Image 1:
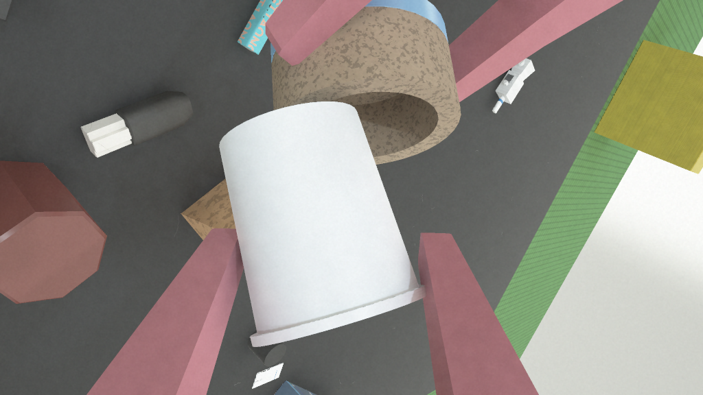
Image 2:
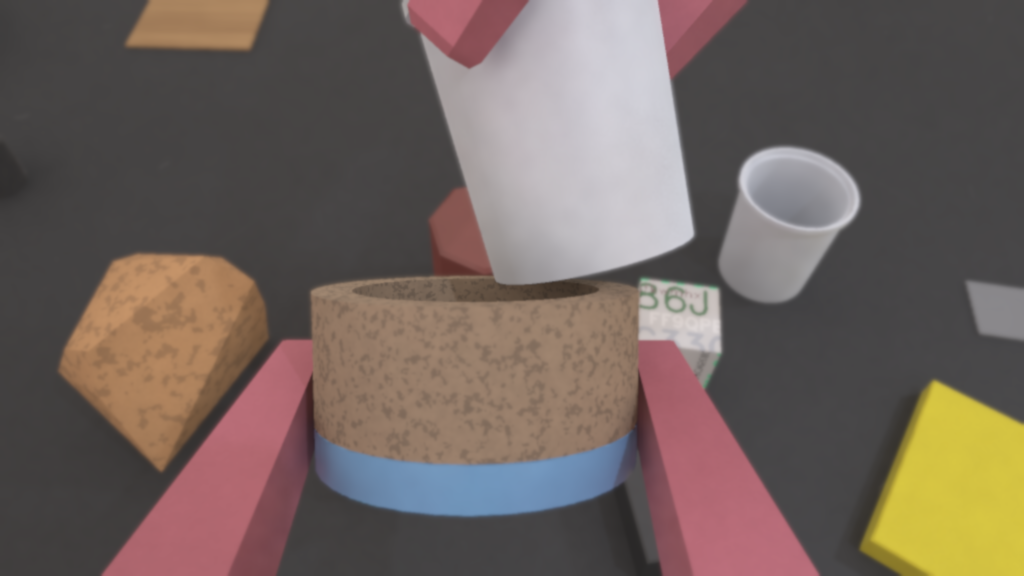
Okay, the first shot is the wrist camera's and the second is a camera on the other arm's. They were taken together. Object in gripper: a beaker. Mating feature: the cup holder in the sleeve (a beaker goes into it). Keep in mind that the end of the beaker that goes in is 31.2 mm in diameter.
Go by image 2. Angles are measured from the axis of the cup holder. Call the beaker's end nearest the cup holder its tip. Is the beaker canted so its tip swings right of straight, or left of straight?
Right

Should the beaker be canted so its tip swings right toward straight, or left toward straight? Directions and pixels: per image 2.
Left

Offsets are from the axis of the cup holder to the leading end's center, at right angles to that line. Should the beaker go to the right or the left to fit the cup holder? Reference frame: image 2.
It should go to the left.

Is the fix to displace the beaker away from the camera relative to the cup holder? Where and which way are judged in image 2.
No

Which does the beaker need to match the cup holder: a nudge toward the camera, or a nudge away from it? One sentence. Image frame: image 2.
It needs a nudge toward the camera.

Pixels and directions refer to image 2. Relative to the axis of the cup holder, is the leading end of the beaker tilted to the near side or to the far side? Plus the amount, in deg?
5 degrees to the far side

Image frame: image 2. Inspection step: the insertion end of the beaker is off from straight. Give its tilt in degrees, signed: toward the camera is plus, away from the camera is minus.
-5°
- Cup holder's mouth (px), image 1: [367, 129]
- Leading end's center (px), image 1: [289, 132]
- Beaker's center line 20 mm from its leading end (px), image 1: [313, 217]
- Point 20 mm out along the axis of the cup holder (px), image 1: [376, 206]
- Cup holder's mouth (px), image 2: [476, 288]
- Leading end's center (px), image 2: [592, 255]
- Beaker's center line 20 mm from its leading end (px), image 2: [563, 127]
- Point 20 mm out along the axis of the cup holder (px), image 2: [476, 144]
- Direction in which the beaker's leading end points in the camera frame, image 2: [0.24, 0.96, 0.17]
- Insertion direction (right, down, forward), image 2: [0.00, 1.00, 0.09]
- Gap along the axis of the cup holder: 4 mm
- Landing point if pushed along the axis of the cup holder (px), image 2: [592, 281]
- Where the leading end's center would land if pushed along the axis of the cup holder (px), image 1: [288, 115]

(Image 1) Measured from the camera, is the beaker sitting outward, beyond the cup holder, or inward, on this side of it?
Inward

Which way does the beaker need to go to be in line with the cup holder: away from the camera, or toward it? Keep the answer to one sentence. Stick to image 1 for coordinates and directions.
It needs to go away from the camera.

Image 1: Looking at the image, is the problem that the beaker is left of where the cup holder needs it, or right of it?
It's left of it.
